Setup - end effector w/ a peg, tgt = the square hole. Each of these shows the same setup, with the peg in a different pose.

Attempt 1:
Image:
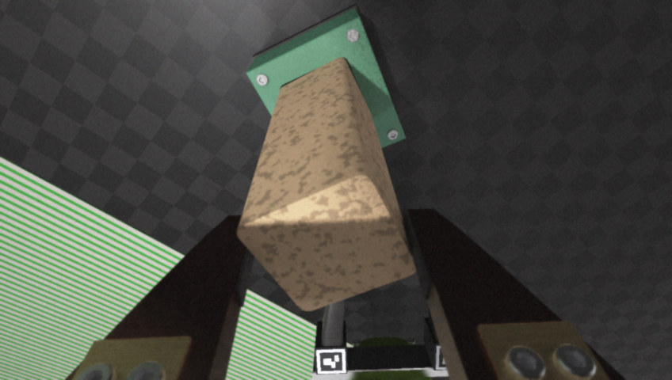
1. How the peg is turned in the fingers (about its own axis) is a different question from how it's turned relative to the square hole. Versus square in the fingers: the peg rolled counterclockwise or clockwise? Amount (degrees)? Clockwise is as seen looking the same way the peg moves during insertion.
Counterclockwise, 25°
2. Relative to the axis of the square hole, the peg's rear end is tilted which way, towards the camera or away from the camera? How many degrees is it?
0°
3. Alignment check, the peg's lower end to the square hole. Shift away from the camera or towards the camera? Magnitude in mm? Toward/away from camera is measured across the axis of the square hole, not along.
Towards, 0.1 mm
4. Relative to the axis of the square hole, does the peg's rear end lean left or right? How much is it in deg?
0°

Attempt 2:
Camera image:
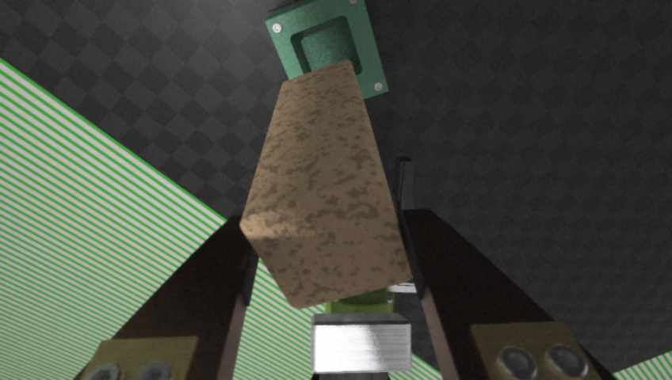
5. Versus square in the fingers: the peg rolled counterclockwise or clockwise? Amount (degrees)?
Counterclockwise, 18°
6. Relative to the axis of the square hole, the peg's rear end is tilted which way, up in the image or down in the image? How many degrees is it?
0°
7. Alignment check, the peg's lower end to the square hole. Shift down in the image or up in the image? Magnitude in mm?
Up, 10.1 mm
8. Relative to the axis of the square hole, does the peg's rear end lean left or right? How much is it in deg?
0°

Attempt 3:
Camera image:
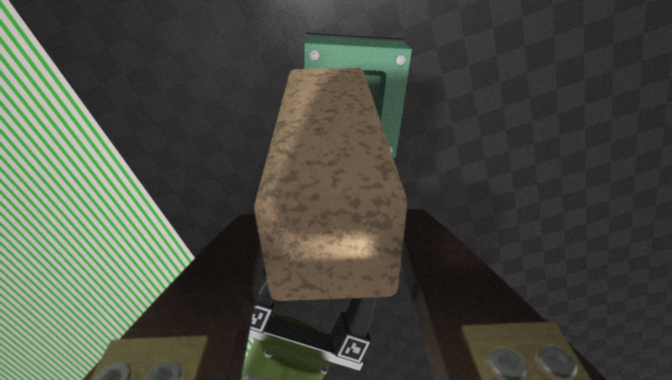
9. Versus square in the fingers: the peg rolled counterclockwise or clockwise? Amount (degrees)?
0°
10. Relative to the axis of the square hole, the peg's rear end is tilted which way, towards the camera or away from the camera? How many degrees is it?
Away, 3°
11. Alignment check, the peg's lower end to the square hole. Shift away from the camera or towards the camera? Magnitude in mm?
Away, 7.8 mm
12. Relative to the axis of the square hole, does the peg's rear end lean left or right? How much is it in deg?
Right, 1°

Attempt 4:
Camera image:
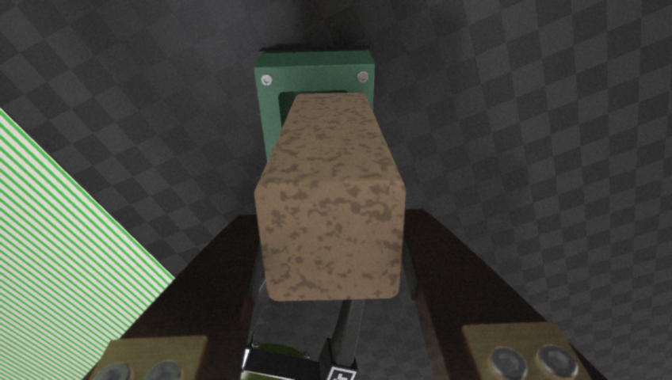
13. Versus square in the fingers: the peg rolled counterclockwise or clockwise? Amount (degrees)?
0°
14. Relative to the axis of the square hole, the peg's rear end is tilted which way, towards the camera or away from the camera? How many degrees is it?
Towards, 8°
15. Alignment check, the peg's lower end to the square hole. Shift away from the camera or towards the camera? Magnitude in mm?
0.0 mm
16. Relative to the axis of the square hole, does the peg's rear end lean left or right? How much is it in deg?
Left, 1°

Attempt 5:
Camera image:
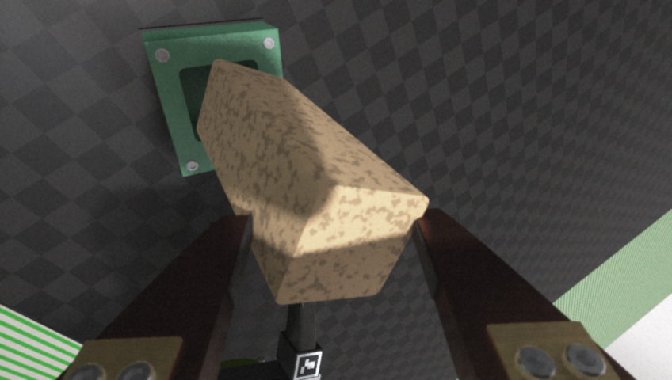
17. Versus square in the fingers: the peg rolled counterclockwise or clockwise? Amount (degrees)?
Clockwise, 26°
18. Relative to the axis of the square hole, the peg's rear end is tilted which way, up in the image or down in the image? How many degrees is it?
Down, 3°
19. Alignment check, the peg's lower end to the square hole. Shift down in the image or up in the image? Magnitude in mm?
Down, 0.2 mm
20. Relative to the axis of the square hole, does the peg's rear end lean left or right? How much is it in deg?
Right, 2°

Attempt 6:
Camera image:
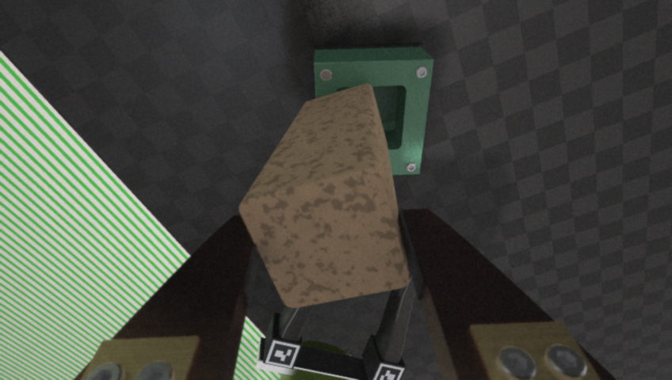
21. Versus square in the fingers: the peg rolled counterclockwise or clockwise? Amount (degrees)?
Counterclockwise, 16°
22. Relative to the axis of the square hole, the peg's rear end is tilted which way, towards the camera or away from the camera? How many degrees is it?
Towards, 8°
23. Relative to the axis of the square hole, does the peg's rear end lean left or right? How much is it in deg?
Left, 4°

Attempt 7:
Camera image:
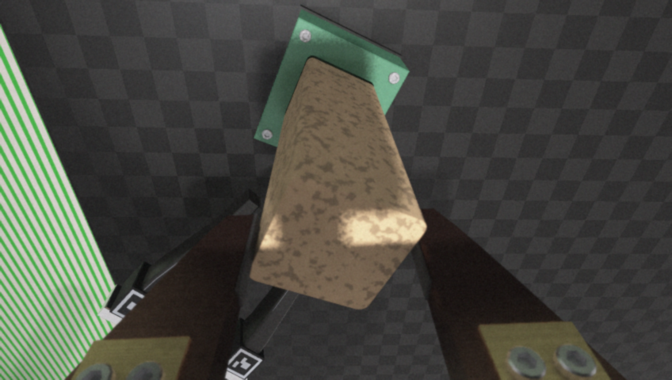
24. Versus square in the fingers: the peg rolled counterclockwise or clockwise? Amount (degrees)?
Clockwise, 26°
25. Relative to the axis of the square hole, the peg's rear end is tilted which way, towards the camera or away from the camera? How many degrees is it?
0°
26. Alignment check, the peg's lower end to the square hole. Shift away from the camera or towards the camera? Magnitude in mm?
0.0 mm
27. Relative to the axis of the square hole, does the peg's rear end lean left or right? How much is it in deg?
0°

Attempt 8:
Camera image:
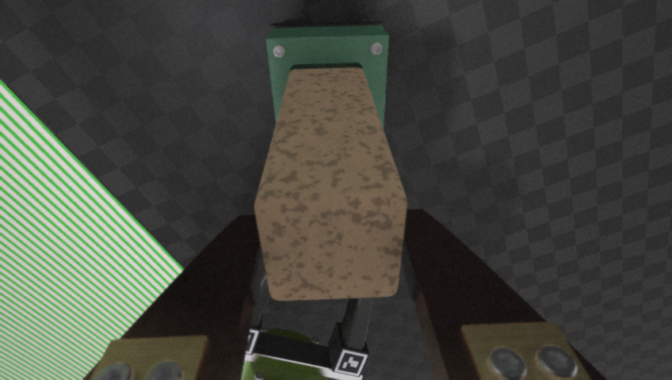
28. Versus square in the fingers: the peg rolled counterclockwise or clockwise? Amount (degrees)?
0°
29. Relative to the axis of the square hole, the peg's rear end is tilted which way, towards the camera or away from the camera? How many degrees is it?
0°
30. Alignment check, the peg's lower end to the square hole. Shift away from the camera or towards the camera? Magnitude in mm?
0.0 mm
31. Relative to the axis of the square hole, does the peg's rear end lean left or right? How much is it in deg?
0°
